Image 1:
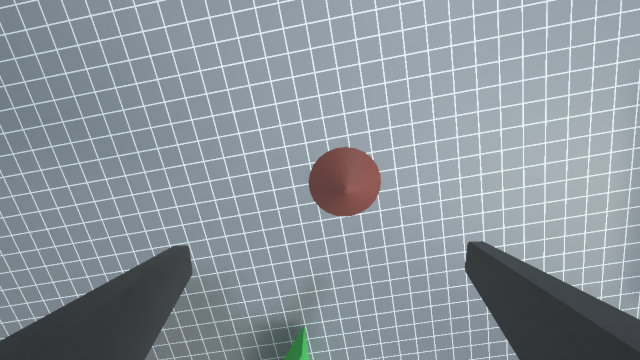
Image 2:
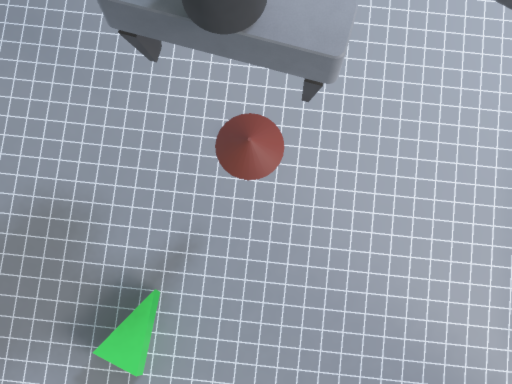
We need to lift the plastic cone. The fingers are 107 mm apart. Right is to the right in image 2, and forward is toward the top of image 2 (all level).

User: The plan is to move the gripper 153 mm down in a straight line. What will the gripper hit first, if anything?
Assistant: The table
